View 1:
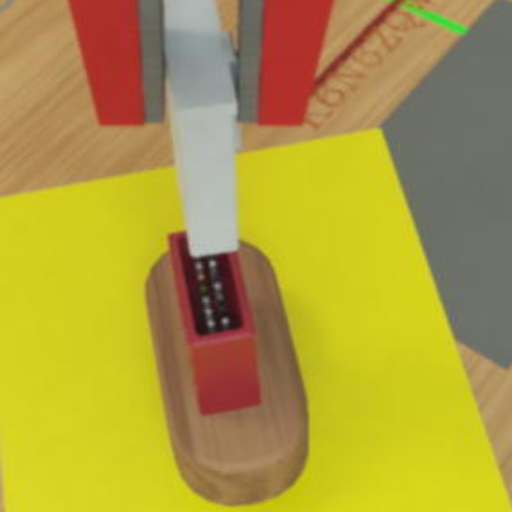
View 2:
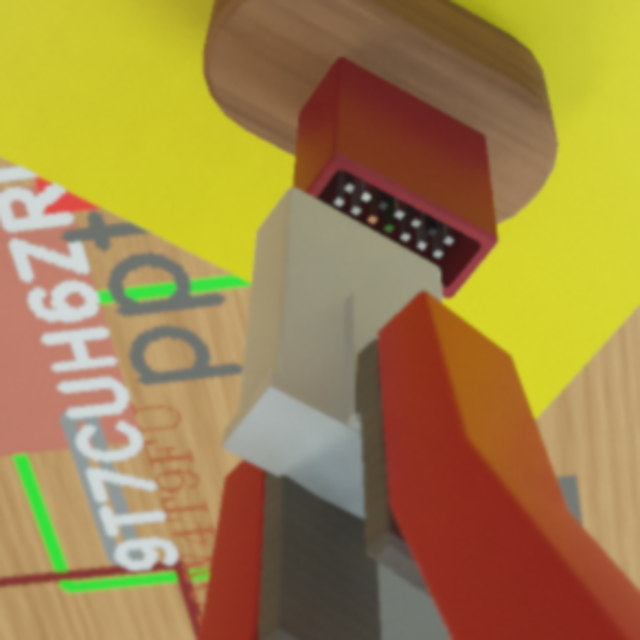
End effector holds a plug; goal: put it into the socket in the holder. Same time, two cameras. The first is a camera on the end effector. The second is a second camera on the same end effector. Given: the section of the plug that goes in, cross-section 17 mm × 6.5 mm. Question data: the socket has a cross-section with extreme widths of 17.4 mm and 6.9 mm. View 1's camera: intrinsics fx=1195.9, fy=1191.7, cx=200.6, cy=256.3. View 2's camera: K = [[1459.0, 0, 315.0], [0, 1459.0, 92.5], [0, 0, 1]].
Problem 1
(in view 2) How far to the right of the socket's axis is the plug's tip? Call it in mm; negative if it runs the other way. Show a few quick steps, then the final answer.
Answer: Tip at (348, 250), socket at (394, 229)
Gap along the axis ≈ 9.7 mm
Pushed straight in, it lands at (350, 194)
Its miss has a component of 44.3 px to the left
Scale that way ≈ 9.93 px/mm
Offset = 44.3 / 9.93 = 4.5 mm
Answer: -4.5
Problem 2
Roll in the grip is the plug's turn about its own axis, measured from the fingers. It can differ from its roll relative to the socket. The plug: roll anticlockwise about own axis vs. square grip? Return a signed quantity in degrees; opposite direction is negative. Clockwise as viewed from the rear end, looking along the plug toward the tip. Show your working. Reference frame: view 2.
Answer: Across its tip, its midline runs from (272, 208) to (422, 291)
Square in the fingers, that would run from (279, 199) to (415, 299)
So it's rolled about 8° anticlockwise
Answer: 8
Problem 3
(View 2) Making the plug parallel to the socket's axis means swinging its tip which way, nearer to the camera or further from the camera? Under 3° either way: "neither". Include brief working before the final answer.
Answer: If it were straight, the plug would be seen about 35° from end-on
It's seen about 34° from end-on
Its rear end leans 35 - 34 = 1° nearer to the camera, so its tip points further from the camera
Answer: neither
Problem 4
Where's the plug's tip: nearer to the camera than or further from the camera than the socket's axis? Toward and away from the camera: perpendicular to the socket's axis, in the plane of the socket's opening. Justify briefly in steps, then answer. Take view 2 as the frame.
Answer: View 2: tip at (348, 250), socket at (394, 229)
View 1: tip at (206, 205), socket at (209, 281)
Let g be the gap along the axis, d the offset away from view 2's camera, and s the offset to the right in view 2
s ≈ -4.5 mm
In view 2 it looks 1.9 mm out along the axis: 0.57 g + 0.82 d + 0.02 s = 1.9
In view 1 it looks 10.5 mm out along the axis: 0.56 g - 0.48 d - 0.67 s = 10.5
Solving: g = 9.7 mm, d = -4.3 mm
Answer: Nearer
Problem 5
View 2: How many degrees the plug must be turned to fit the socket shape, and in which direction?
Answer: 2° counterclockwise
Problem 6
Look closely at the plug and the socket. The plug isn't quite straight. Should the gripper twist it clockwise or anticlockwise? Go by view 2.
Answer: anticlockwise
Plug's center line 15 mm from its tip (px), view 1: (200, 133)
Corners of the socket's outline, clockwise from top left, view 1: (176, 237), (222, 228), (245, 328), (196, 337)
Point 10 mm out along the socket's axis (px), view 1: (204, 240)
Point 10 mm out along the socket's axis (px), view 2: (395, 289)
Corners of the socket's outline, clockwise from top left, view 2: (339, 166), (484, 244), (447, 290), (303, 215)
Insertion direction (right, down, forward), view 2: [0.04, -0.49, 0.87]
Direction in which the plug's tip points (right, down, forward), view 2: [0.02, -0.46, 0.89]
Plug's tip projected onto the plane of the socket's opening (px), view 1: (211, 245)
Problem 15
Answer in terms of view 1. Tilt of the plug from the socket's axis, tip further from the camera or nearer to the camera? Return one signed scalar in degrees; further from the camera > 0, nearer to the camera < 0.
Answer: 0
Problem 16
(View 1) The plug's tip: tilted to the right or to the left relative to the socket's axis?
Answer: Left
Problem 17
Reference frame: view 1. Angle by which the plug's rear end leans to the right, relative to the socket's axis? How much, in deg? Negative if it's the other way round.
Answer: 2
